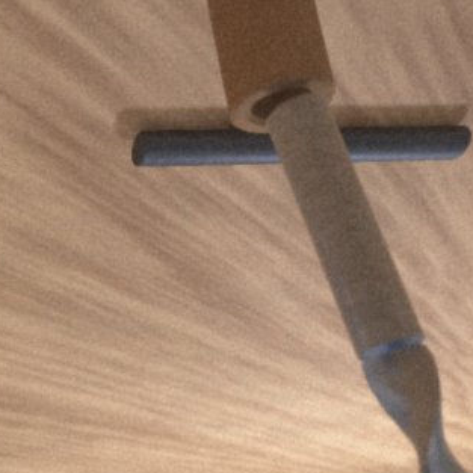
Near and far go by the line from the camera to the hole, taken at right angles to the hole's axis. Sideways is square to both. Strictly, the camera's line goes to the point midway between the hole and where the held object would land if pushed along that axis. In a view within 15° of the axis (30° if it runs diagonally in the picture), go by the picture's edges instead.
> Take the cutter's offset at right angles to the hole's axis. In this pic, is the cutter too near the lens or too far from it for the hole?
Too near
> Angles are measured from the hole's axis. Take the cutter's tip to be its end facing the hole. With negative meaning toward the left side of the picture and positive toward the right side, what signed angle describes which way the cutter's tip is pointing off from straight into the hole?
-8°
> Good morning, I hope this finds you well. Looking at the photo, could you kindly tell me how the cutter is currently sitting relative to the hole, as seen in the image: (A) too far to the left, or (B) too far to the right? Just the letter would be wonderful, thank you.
B
